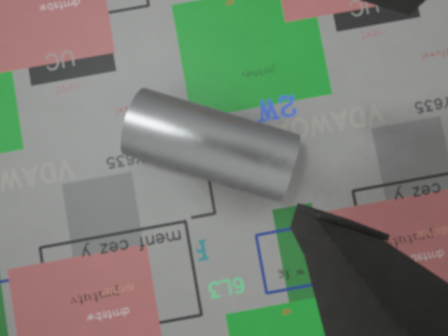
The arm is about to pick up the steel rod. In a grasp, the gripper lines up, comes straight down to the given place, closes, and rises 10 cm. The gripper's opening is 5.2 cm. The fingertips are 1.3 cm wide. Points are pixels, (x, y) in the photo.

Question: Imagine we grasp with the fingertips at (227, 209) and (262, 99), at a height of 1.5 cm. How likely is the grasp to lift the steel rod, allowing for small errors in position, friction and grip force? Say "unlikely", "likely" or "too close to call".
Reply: likely
